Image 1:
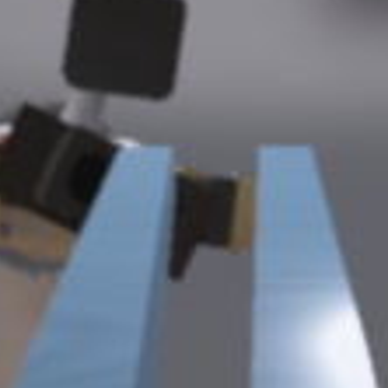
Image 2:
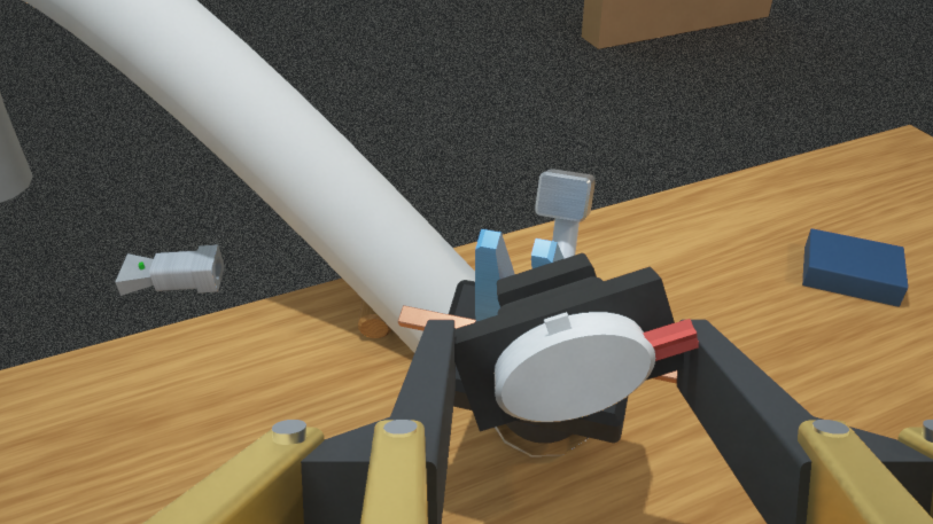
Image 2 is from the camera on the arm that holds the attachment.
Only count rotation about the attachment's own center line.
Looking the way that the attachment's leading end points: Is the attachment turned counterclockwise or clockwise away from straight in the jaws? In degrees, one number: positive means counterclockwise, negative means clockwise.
18
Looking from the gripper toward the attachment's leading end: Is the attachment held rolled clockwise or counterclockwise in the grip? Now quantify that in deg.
18 degrees counterclockwise
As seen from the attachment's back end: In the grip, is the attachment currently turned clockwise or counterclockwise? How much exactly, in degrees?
18 degrees counterclockwise
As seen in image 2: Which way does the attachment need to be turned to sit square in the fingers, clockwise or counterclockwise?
clockwise
